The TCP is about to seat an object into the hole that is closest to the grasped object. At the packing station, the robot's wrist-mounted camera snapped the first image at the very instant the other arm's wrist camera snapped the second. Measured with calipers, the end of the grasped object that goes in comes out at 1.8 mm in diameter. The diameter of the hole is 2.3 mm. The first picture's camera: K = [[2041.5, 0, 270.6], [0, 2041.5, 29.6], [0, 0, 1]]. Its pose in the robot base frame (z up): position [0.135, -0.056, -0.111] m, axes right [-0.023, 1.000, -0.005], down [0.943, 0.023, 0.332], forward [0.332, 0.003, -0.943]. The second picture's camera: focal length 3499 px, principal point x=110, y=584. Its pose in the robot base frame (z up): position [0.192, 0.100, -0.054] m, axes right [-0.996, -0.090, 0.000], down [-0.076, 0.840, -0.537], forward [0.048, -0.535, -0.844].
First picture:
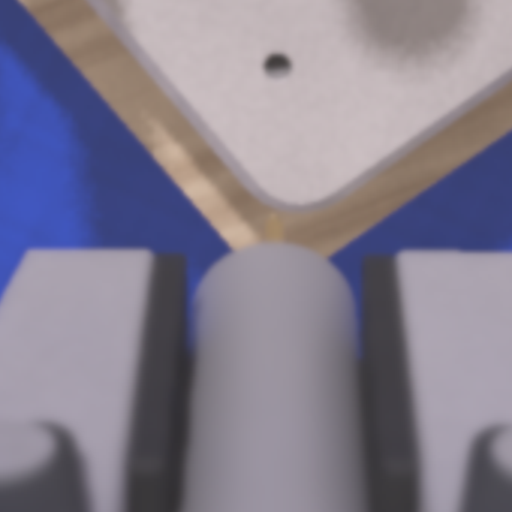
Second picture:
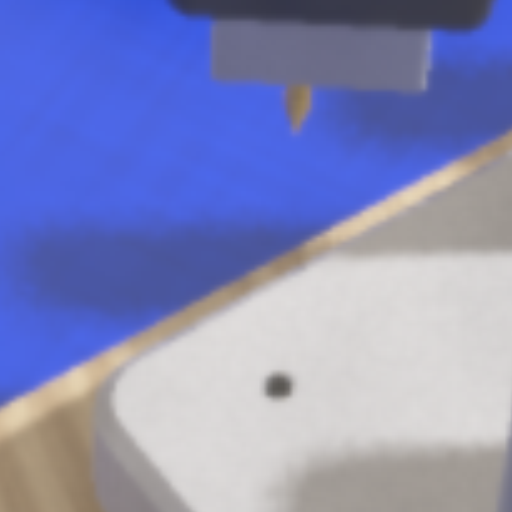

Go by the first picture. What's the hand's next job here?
It's lined up and straight, so push it straight in.
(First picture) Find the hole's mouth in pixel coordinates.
x=277, y=67
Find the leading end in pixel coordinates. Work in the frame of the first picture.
x=274, y=215
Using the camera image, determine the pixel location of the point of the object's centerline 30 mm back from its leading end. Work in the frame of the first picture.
x=273, y=444
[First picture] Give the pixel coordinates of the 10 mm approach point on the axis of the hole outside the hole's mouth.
x=277, y=112
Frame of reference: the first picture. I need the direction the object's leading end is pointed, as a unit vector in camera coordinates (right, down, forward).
[0.00, -0.33, 0.94]
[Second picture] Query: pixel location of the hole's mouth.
x=277, y=384
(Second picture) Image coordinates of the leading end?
x=295, y=131
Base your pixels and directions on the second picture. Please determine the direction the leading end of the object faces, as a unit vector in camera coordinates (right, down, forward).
[0.00, 0.54, 0.84]
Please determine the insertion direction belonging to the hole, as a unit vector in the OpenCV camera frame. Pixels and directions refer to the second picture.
[0.00, 0.54, 0.84]
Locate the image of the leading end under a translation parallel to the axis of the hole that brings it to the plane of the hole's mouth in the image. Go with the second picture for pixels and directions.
x=278, y=382
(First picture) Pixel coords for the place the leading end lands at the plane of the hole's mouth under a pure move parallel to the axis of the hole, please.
x=275, y=66
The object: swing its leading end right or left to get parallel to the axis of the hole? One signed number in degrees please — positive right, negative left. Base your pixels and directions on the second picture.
0
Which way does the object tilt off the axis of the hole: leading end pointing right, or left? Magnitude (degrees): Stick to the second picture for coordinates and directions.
0°
